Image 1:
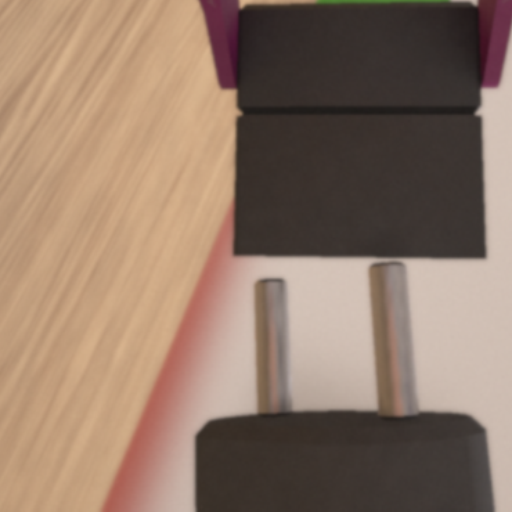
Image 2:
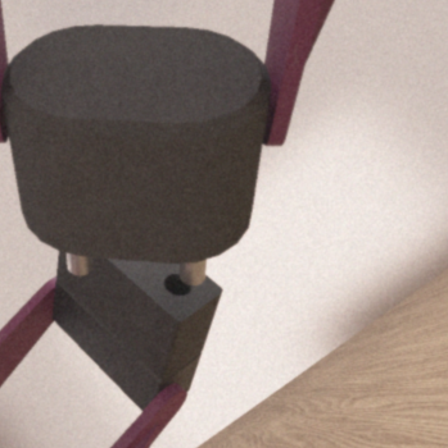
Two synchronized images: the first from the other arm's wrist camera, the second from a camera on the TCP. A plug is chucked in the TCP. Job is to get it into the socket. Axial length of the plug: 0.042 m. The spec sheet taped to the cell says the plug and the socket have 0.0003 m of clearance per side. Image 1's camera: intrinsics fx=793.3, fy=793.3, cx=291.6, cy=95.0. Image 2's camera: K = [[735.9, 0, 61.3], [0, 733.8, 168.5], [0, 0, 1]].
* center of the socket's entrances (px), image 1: (358, 257)
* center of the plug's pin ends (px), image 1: (324, 271)
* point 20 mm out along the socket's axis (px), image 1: (358, 424)
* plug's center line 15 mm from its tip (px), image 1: (332, 405)
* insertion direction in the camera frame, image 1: [0.01, -0.98, 0.18]
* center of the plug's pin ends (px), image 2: (135, 272)
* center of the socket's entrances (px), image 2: (139, 251)
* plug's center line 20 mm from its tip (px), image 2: (134, 190)
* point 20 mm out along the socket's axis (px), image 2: (156, 167)
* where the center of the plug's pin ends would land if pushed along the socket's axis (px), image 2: (134, 278)
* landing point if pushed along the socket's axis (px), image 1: (325, 257)
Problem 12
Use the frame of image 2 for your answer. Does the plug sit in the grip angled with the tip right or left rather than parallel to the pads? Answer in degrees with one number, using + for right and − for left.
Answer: 1
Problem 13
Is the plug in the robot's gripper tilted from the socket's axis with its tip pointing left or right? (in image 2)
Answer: right
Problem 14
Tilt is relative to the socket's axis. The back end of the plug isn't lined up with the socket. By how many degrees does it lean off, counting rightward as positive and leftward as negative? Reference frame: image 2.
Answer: -8°
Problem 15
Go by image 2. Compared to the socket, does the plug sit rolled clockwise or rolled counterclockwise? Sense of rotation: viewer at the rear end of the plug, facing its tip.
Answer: counterclockwise
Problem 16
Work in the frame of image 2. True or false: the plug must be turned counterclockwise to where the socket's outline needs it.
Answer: False
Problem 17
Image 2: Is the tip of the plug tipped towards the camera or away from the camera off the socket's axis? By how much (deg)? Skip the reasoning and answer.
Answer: 4° away
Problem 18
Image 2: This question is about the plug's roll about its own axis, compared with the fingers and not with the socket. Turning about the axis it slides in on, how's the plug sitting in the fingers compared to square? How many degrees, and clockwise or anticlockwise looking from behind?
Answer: 5 degrees clockwise
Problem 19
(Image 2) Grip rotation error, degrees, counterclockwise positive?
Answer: -5°
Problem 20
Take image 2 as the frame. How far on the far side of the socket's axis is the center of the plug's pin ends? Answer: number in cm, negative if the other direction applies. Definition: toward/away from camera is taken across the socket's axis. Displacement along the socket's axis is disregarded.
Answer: -0.64
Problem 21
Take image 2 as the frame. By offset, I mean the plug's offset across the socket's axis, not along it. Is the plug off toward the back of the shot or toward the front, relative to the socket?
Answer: Toward the front
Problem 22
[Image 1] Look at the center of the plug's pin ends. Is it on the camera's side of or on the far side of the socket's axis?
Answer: camera's side
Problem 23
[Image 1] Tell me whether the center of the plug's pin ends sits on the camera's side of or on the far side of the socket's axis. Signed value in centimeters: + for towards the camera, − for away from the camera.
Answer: 0.50
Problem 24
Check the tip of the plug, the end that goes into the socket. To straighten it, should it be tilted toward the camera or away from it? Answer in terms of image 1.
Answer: Toward the camera
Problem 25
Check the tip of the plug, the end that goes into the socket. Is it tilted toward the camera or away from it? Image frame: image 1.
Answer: Away from it
